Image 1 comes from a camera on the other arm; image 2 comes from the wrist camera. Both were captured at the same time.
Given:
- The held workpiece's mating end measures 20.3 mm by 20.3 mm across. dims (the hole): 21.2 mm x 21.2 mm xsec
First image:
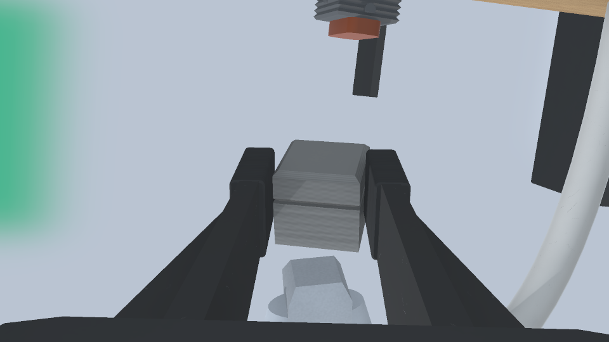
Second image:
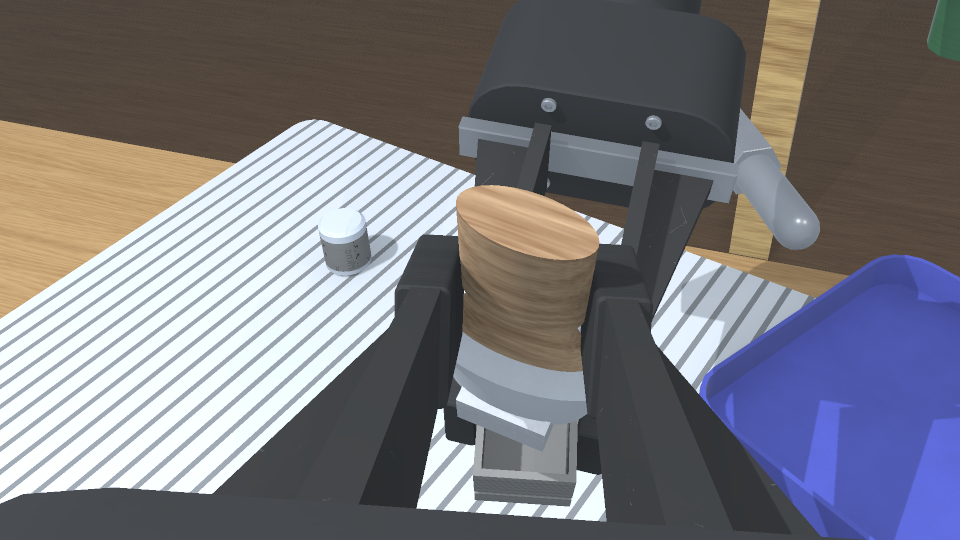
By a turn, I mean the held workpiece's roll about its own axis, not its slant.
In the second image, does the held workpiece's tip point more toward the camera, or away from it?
away

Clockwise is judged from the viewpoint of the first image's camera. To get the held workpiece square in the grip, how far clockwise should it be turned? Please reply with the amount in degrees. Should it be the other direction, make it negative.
19
